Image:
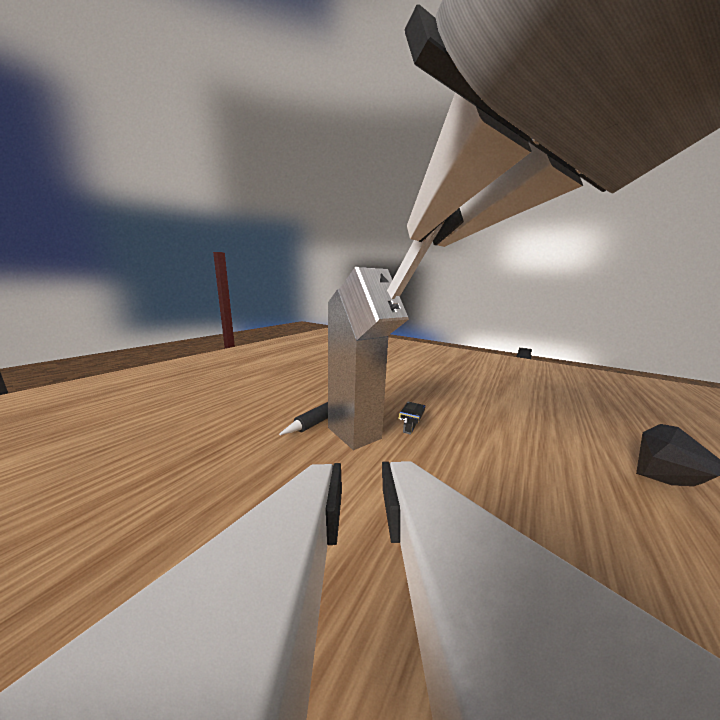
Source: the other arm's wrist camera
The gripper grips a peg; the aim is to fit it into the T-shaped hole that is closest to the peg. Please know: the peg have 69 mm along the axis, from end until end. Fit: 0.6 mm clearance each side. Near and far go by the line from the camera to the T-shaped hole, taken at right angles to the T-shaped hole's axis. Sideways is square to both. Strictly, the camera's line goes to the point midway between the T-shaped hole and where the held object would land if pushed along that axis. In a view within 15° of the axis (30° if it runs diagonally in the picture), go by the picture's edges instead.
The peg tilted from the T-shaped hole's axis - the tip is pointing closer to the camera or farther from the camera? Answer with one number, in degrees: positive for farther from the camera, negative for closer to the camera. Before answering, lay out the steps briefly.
Tip at [393, 295]
30 mm back along its center line: [413, 261]
If it were straight, that would be at [421, 268]
The difference has a component of 0.0 px closer to the camera
At about 0.85 px/mm, that's 0.0 / 0.85 = 0.0 mm
Its rear end leans asin(0.0 / 30) = 0° that way
=> 0
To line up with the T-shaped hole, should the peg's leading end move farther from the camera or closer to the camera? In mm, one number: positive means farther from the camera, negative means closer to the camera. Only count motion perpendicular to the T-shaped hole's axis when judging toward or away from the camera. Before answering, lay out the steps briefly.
Tip at [393, 295], T-shaped hole at [394, 306]
Gap along the axis ≈ 10.7 mm
Pushed straight in, it lands at [385, 303]
Its miss has a component of 4.8 px closer to the camera
Scale that way ≈ 0.85 px/mm
Offset = 4.8 / 0.85 = 5.6 mm
=> 5.6
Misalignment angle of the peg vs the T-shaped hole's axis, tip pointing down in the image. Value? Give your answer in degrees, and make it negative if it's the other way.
13
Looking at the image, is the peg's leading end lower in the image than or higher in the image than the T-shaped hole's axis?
Higher
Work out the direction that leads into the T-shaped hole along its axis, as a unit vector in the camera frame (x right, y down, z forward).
[-0.49, 0.38, 0.79]
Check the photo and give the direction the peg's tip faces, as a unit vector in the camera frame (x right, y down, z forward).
[-0.32, 0.53, 0.79]
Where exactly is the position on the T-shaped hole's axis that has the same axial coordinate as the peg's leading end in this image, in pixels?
[403, 298]
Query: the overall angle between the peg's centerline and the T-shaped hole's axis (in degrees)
13 degrees
